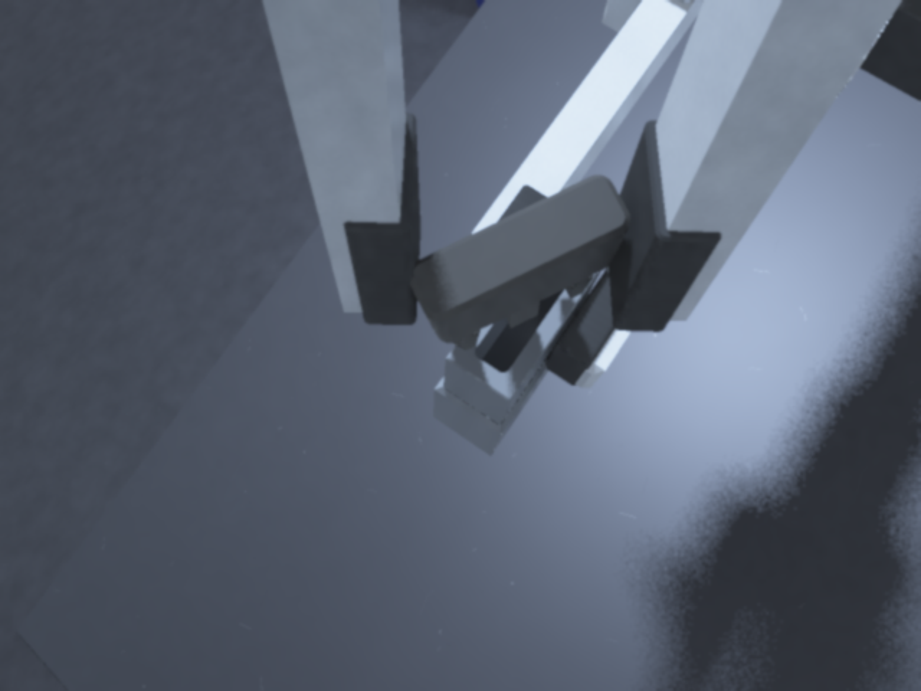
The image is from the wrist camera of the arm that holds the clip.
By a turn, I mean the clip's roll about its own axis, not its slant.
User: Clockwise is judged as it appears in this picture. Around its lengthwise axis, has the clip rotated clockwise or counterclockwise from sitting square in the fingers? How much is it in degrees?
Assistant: counterclockwise, 27 degrees
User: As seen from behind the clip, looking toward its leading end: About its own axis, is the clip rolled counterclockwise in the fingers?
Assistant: yes
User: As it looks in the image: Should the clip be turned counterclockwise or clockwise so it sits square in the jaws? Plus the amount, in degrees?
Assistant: clockwise, 27 degrees
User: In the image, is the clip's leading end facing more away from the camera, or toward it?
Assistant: away
